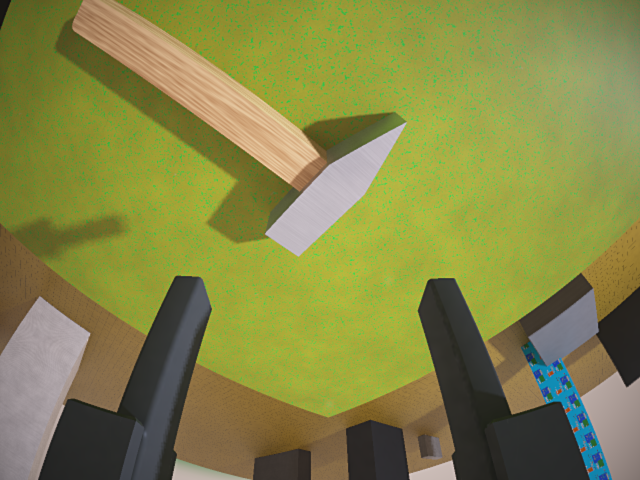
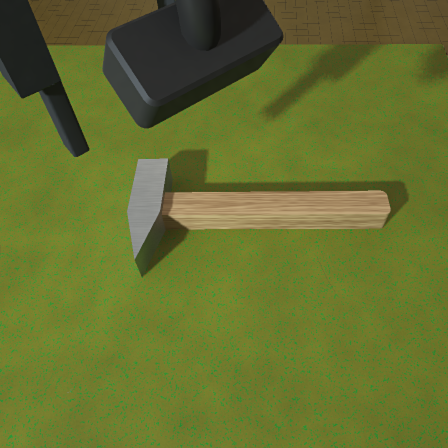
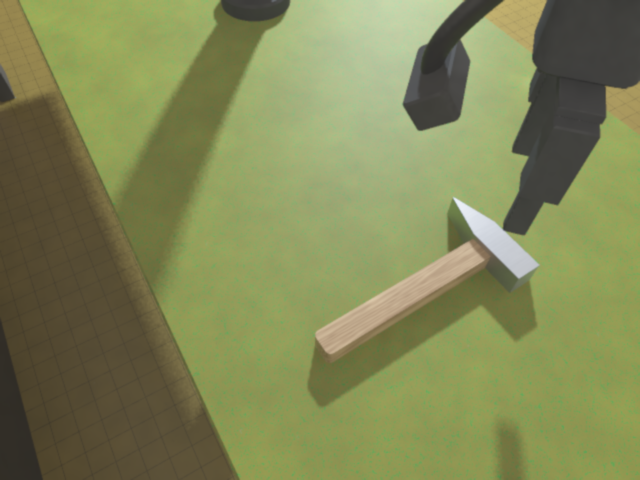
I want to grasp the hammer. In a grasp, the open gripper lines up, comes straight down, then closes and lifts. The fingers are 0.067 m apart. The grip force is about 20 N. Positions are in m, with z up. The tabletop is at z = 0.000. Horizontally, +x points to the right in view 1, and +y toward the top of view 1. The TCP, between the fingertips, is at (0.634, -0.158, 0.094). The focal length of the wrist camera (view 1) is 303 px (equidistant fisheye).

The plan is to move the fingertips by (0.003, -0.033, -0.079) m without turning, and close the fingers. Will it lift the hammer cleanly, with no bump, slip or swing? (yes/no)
no

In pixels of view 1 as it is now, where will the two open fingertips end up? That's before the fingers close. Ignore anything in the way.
(263, 237) and (378, 238)

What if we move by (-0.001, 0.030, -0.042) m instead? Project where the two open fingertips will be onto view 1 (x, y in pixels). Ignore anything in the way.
(222, 153) and (401, 154)

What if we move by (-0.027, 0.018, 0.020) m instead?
(87, 291) and (345, 305)

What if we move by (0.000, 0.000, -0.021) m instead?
(223, 252) and (406, 253)

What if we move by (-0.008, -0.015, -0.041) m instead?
(224, 252) and (373, 253)

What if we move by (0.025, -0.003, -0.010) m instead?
(289, 279) and (473, 277)

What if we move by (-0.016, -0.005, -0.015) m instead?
(182, 271) and (364, 275)

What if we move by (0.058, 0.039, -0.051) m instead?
(378, 122) and (519, 140)
